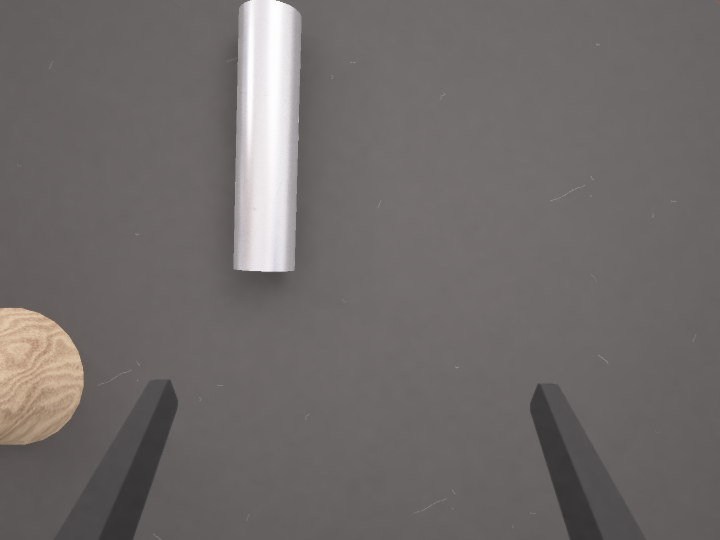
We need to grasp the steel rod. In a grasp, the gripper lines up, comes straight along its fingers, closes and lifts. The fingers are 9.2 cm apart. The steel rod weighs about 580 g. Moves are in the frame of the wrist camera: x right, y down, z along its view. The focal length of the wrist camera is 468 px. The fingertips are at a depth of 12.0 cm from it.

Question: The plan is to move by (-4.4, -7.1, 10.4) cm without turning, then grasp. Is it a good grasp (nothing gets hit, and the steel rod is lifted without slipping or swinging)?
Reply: Yes

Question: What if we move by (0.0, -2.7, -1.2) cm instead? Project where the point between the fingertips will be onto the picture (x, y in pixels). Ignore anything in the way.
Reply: (354, 289)

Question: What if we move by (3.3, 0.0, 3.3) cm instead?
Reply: (458, 365)
